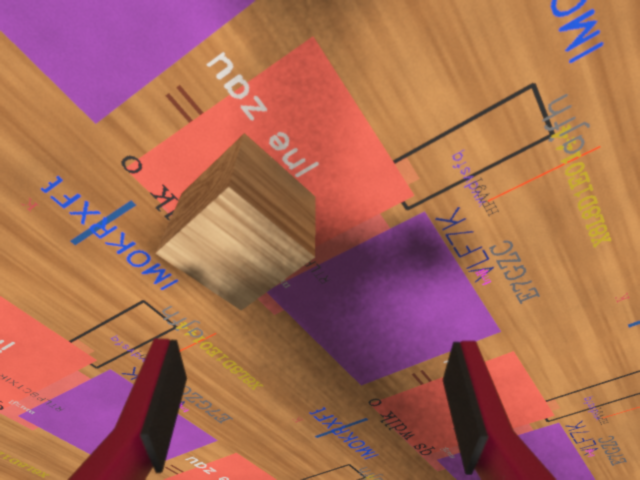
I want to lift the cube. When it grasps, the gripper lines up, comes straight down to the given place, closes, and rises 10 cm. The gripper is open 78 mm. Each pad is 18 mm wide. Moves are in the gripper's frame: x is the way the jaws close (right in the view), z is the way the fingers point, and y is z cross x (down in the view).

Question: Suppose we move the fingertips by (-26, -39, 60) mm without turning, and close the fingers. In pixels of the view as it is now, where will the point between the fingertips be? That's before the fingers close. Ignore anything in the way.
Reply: (240, 145)

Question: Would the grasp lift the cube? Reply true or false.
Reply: false
